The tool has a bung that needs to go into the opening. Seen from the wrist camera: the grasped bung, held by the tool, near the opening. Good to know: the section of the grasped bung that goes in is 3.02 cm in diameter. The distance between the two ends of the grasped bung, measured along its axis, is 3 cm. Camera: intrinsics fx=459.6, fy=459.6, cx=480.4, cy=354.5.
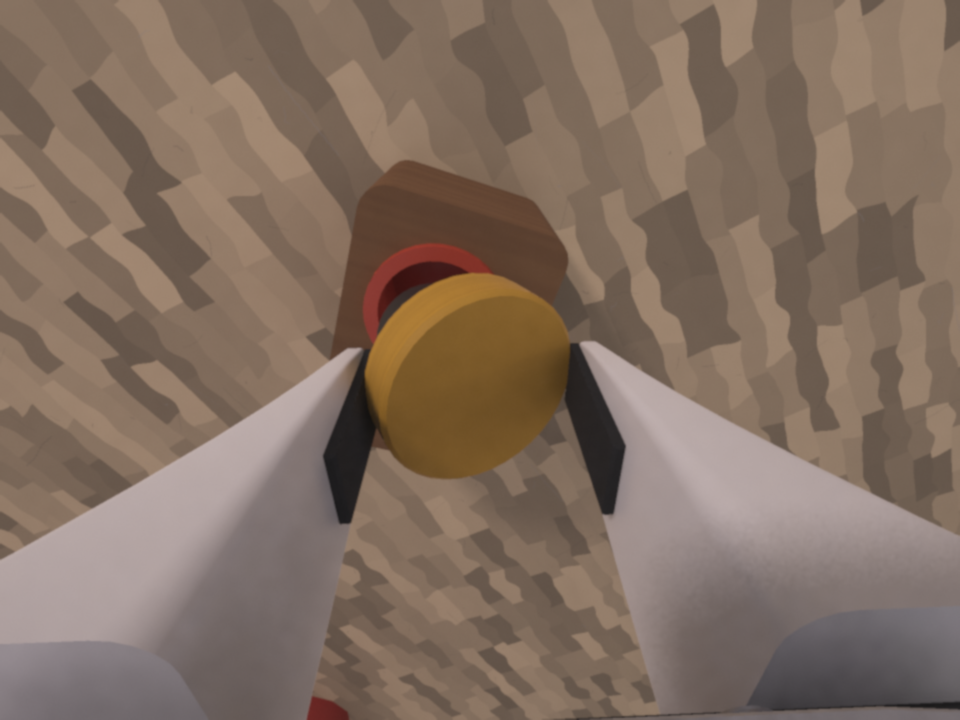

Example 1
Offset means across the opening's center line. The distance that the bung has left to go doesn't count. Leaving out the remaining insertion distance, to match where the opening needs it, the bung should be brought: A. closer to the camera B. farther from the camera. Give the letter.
B
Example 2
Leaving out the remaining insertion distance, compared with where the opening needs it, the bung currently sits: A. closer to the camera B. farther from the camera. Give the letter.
A
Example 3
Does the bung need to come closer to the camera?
No.
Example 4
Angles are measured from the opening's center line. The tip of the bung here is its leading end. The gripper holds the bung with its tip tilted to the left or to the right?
The tip is tilted to the left.
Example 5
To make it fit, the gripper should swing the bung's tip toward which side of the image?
Right
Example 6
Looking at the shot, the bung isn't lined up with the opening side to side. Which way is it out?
Left
